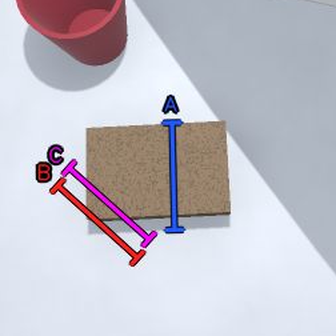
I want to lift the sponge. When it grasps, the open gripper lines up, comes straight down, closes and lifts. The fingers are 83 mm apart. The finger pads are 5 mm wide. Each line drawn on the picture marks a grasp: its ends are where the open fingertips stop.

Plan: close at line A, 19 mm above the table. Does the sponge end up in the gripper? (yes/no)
yes
